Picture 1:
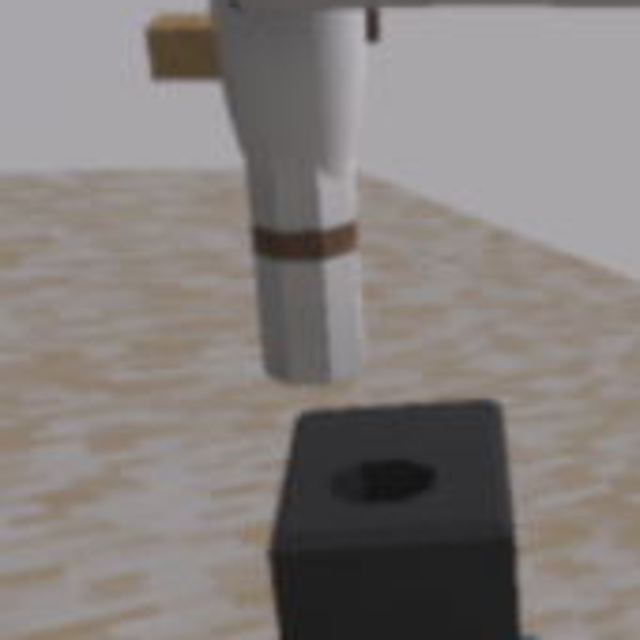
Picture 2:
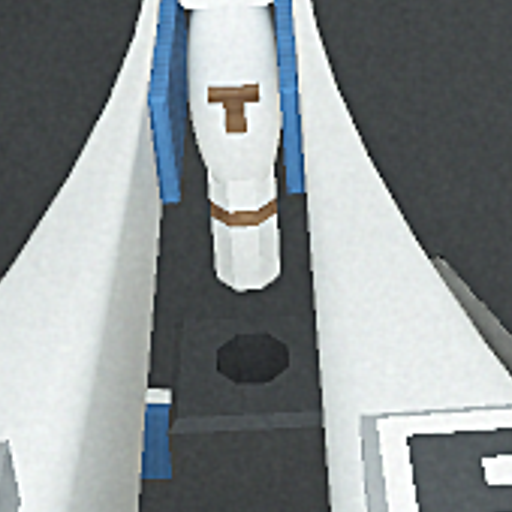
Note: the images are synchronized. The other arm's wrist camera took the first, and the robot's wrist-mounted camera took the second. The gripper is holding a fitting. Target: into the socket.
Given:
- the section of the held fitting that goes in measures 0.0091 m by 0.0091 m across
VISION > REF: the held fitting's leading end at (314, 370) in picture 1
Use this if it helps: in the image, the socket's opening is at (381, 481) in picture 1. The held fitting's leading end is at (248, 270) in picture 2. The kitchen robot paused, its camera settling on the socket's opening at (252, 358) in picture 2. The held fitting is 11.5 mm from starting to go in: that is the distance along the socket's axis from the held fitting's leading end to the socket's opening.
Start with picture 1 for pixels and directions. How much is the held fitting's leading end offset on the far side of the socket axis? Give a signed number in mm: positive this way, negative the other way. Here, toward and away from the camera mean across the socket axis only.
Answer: +0.5

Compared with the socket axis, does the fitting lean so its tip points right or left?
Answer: left

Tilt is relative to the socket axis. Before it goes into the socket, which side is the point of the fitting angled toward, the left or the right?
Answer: It's angled toward the left.

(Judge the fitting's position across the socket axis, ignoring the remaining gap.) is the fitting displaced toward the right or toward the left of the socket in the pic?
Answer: toward the left

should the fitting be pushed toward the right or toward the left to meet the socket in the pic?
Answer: toward the right
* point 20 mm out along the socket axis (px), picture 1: (362, 276)
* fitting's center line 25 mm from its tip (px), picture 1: (294, 89)
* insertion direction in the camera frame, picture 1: [0.06, 0.87, 0.49]
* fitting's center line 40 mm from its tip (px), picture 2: (231, 29)
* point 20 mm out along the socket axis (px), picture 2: (244, 244)
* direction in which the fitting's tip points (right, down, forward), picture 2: [0.05, 0.90, 0.44]
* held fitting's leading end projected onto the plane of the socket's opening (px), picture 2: (252, 333)
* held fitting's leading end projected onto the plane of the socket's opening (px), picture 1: (327, 484)

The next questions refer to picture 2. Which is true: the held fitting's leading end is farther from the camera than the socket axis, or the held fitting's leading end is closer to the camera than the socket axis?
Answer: farther
